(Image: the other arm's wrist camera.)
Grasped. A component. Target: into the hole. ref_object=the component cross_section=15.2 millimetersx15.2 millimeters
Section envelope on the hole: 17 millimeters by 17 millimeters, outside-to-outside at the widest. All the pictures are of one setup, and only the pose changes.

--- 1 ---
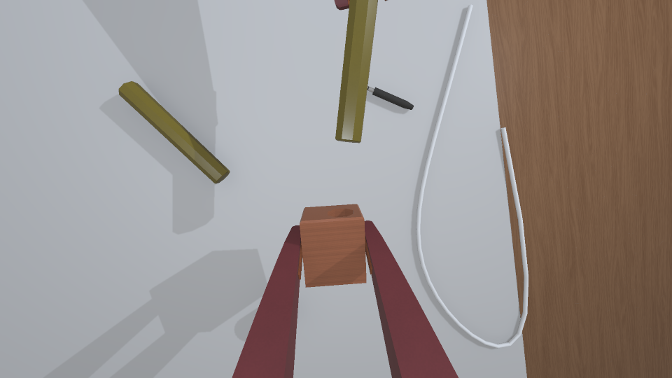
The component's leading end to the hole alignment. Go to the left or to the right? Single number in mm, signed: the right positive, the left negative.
-7.1
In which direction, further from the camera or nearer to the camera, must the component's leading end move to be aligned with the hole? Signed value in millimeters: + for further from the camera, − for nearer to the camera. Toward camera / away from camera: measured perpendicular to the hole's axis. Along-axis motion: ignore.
1.0
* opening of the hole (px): (340, 212)

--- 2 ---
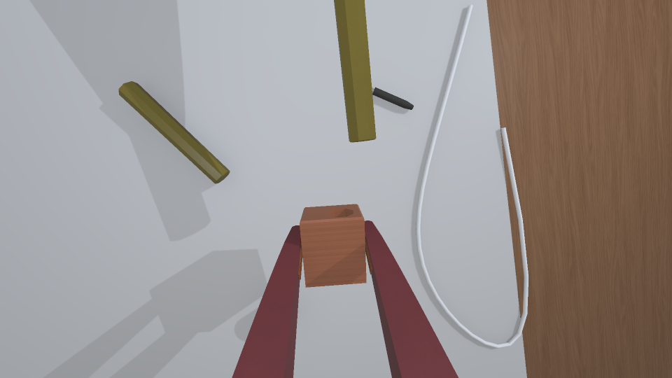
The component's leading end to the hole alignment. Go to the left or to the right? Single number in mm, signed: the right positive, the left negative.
-15.6
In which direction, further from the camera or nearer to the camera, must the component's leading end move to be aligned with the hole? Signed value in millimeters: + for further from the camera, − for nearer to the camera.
5.5
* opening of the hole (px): (340, 212)

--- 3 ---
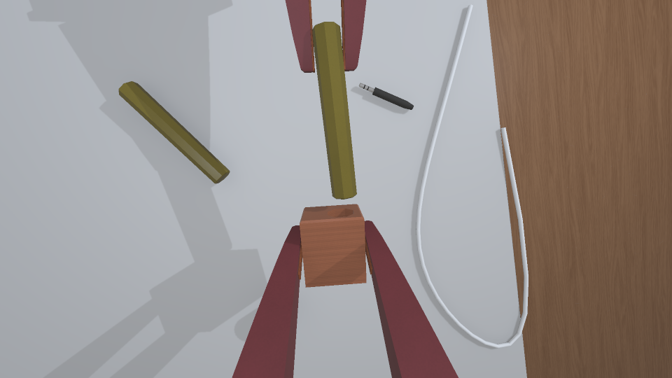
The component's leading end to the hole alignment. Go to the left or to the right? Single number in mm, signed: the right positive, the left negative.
-3.4
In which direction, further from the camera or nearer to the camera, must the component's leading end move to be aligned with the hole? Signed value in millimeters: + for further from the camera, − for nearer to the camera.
-4.7
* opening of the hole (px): (340, 212)

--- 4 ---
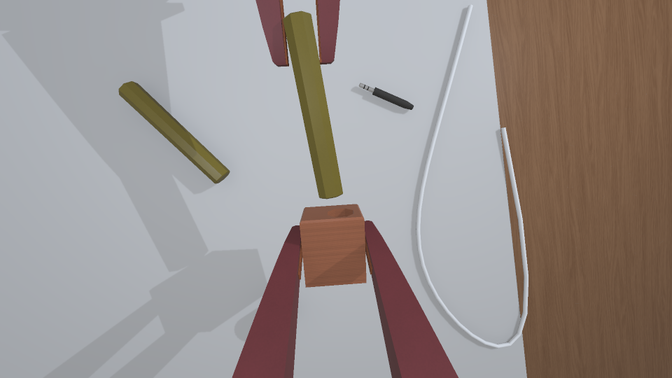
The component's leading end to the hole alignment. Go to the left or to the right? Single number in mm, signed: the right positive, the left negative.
5.3
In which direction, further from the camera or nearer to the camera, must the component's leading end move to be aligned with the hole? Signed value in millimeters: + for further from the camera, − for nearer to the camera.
2.2
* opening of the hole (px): (340, 212)

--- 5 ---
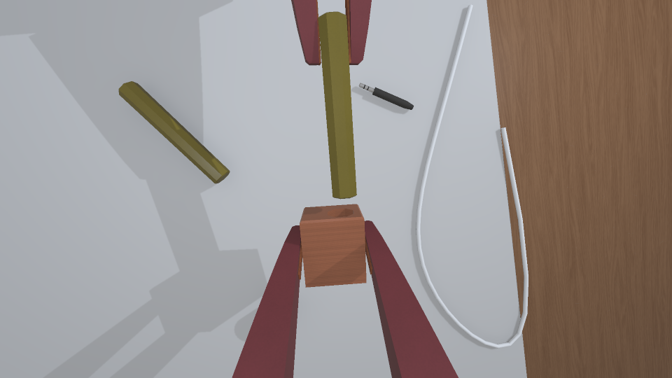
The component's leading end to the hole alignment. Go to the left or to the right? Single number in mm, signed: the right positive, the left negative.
-3.2
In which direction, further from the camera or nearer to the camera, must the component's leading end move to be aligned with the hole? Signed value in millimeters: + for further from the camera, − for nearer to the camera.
1.6
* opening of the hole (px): (340, 212)

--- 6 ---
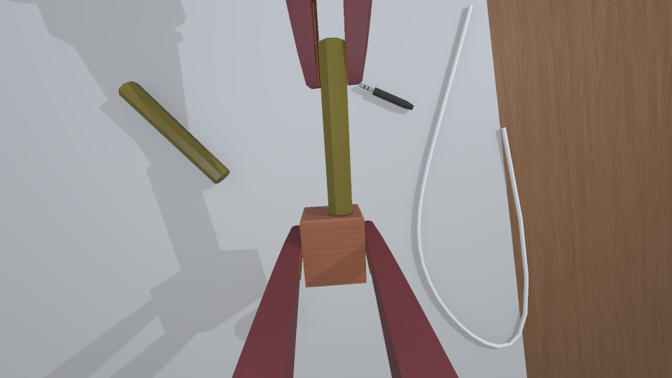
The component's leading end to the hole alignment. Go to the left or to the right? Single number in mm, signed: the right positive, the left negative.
0.0
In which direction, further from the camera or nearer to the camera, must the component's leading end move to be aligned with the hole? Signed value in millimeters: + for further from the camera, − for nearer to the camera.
-0.2
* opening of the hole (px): (340, 212)

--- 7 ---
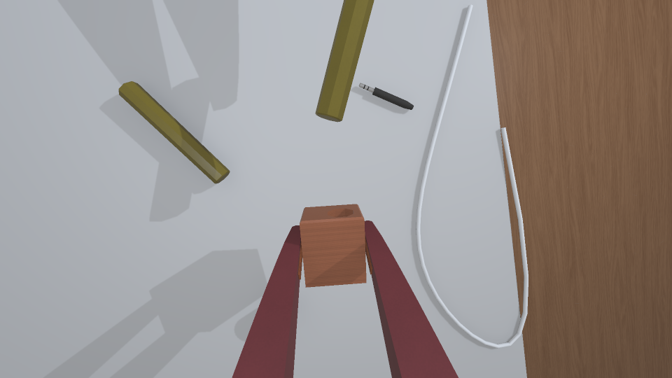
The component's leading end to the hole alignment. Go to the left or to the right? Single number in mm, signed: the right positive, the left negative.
4.0
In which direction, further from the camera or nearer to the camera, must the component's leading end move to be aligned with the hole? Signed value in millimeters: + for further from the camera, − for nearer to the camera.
3.9
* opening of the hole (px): (340, 212)

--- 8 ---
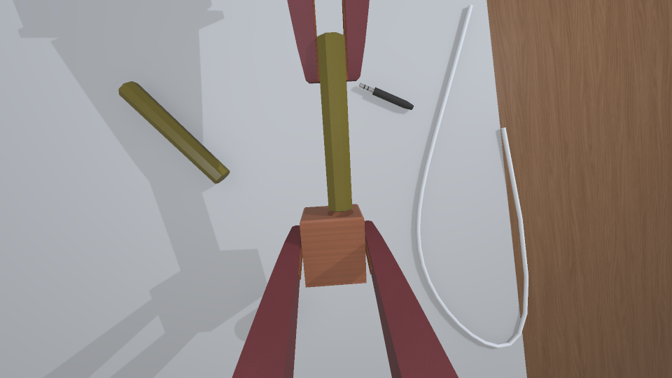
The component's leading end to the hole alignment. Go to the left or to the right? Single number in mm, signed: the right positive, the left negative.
0.0
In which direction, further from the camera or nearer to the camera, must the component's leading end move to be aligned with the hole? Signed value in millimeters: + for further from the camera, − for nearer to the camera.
0.0
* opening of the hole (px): (340, 212)
